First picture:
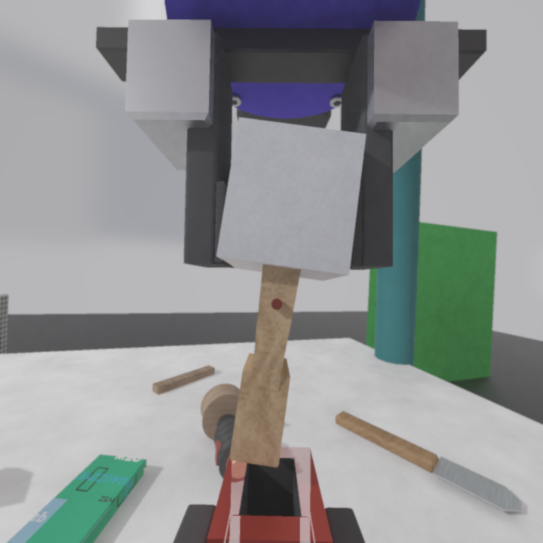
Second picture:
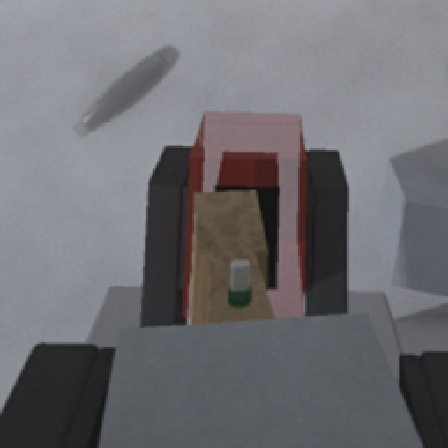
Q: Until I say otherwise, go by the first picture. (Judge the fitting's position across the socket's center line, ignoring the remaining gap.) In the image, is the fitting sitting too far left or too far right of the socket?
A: Left

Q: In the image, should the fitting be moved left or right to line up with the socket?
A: Right

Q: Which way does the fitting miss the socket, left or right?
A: left

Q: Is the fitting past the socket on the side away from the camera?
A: Yes

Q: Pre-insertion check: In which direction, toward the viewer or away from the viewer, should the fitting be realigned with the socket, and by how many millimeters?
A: Toward the viewer, 3.0 mm

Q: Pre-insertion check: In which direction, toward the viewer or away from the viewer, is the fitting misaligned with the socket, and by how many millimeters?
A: Away from the viewer, 3.0 mm

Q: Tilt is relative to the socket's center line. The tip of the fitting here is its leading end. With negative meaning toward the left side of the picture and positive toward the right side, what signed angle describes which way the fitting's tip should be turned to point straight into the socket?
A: +7°
